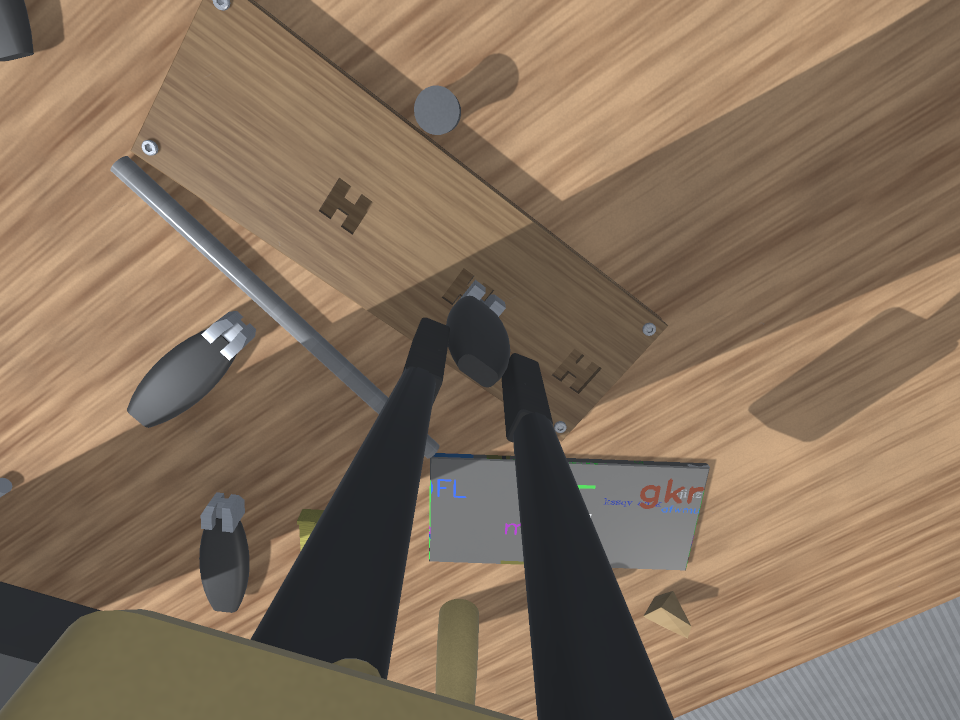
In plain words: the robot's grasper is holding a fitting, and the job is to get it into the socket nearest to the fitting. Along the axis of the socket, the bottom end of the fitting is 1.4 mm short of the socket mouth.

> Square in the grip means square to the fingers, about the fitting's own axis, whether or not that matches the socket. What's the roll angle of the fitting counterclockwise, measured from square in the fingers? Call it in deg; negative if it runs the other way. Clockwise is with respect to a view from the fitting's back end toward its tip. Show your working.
Across its tip, its midline runs from (468,294) to (489,310)
Square in the fingers, that would run from (466,297) to (490,307)
So it's rolled about 15° clockwise
=> -15

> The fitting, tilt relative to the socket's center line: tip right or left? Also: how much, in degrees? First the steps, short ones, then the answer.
Tip at (478,302)
50 mm back along its center line: (478,350)
If it were straight, that would be at (478,350)
The difference has a component of 0.0 px left
At about 3.31 px/mm, that's 0.0 / 3.31 = 0.0 mm
Its back end leans asin(0.0 / 50) = 0° that way
=> 0°

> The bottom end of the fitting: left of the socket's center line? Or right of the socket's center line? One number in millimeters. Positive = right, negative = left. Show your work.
Tip at (478,302), socket at (467,293)
Gap along the axis ≈ 1.4 mm
Pushed straight in, it lands at (478,301)
Its miss has a component of 11.0 px right
Scale that way ≈ 2.6 px/mm
Offset = 11.0 / 2.6 = 4.2 mm
=> 4.2

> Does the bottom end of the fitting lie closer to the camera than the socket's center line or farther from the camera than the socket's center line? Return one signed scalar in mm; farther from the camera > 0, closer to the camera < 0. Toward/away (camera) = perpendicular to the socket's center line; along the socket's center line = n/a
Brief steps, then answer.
Tip at (478,302), socket at (467,293)
Gap along the axis ≈ 1.4 mm
Pushed straight in, it lands at (478,301)
Its miss has a component of 6.8 px farther from the camera
Scale that way ≈ 2.51 px/mm
Offset = 6.8 / 2.51 = 2.7 mm
=> 2.7

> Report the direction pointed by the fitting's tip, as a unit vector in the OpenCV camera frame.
[0.00, -0.38, 0.92]

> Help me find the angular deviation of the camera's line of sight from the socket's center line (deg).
16°

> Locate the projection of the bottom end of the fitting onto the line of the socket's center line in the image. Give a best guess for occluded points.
(467,295)
